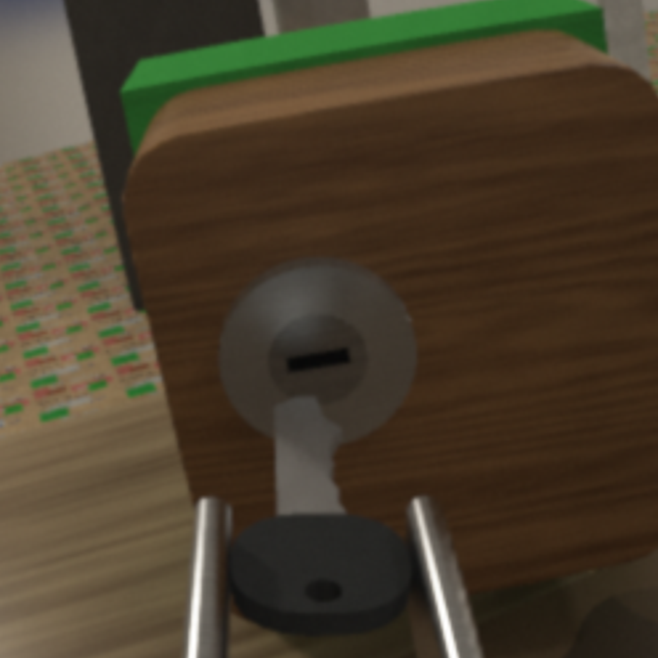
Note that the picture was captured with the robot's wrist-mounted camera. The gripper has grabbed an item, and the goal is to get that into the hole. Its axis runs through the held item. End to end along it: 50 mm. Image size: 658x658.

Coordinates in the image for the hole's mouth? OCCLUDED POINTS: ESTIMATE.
(318, 360)
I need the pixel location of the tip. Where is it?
(305, 403)
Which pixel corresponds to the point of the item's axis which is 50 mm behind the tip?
(324, 622)
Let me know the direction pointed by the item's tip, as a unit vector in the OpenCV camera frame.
[0.00, -0.31, 0.95]
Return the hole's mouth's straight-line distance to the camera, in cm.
16.7 cm
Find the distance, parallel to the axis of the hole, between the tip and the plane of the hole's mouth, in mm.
10.6 mm
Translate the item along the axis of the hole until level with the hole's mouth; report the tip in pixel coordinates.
(302, 371)
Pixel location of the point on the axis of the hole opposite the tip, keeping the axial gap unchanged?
(322, 391)
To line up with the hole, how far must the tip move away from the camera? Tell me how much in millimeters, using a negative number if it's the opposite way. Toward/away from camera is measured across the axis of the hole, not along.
-1.5
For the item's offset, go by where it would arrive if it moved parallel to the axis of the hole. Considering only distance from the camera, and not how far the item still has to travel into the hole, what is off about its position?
It is too far from the camera
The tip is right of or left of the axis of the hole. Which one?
left
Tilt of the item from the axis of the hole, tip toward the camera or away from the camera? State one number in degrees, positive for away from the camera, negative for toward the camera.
0
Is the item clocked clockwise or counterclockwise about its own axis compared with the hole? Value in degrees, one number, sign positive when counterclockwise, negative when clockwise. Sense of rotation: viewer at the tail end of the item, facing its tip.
-11
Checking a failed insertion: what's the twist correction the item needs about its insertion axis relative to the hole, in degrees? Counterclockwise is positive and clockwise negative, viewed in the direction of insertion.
11°
